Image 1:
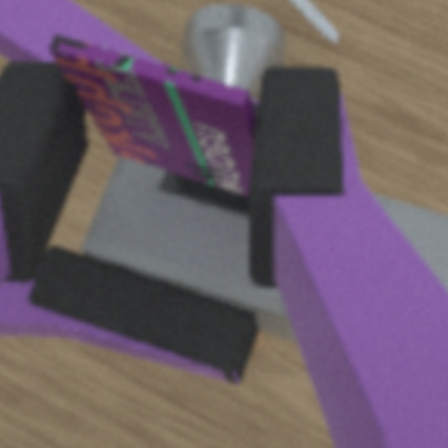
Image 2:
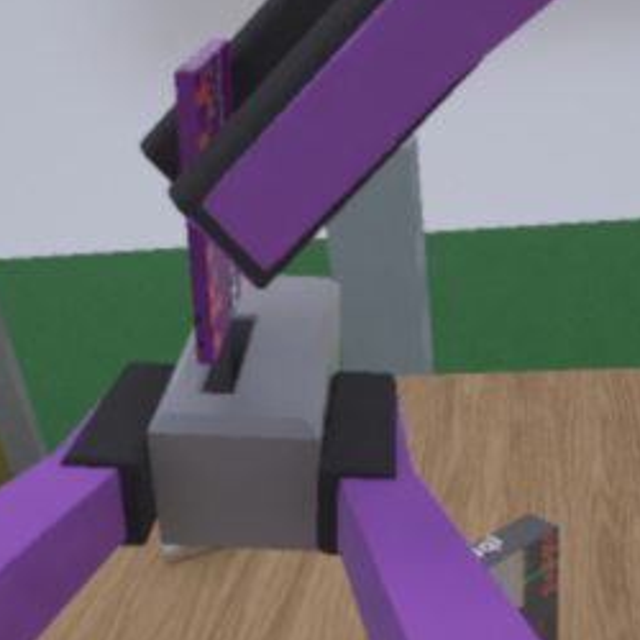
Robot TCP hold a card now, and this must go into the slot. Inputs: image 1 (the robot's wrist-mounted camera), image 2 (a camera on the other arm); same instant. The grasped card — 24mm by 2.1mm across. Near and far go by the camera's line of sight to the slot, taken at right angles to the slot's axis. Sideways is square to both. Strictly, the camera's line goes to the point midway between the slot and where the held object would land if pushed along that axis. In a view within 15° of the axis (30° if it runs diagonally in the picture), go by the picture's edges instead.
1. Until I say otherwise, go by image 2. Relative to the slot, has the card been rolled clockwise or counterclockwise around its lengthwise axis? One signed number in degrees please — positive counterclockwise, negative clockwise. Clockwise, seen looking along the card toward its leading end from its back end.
0

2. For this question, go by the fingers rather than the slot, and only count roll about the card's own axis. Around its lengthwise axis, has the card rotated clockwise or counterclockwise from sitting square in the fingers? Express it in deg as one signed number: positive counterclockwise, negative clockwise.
-18

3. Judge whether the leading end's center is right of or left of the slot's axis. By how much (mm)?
left, 1.0 mm

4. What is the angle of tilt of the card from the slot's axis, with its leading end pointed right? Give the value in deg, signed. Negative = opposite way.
0

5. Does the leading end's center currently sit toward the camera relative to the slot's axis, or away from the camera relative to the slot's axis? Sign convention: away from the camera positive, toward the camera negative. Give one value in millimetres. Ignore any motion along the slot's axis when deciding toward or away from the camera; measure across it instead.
-6.8

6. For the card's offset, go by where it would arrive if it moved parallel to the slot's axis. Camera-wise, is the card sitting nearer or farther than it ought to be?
nearer
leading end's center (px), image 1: [194, 172]
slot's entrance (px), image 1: [245, 200]
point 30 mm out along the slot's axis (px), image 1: [213, 113]
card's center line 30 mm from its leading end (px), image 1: [150, 76]
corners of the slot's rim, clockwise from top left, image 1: [168, 161], [335, 212], [325, 240], [157, 187]
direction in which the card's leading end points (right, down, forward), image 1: [0.08, 0.25, 0.97]
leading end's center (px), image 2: [220, 327]
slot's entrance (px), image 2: [229, 350]
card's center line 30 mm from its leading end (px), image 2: [204, 73]
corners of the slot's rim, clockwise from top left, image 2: [227, 314], [256, 315], [231, 392], [198, 390]
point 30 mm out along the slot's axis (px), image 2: [216, 120]
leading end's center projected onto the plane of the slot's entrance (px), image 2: [223, 371]
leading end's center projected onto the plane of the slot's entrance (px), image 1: [201, 187]

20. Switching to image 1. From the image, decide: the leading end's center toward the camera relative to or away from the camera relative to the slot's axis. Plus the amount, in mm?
away, 4.4 mm

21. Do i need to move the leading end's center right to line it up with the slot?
yes
